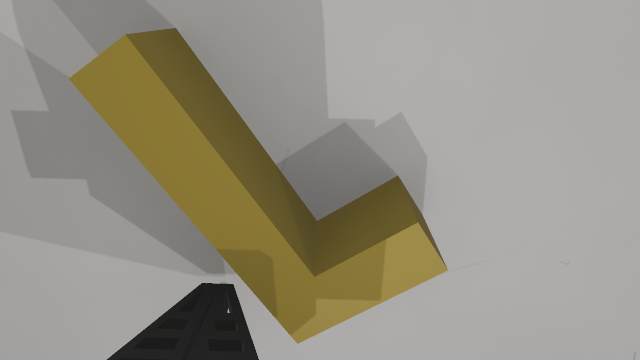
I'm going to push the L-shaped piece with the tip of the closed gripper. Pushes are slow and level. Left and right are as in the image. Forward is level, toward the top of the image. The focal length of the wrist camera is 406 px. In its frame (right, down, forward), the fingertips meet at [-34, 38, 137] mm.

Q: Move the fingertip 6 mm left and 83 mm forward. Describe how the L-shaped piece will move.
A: It slides, and turns clockwise by about 20° (seen from above).

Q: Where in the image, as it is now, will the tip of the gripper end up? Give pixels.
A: [164, 30]

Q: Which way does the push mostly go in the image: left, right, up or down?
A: up

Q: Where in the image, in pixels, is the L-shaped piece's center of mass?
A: [274, 202]

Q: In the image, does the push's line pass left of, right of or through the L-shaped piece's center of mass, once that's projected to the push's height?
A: Left of it

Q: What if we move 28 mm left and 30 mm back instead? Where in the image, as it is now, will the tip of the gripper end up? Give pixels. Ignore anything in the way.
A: [150, 357]

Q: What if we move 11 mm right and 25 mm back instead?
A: [256, 349]
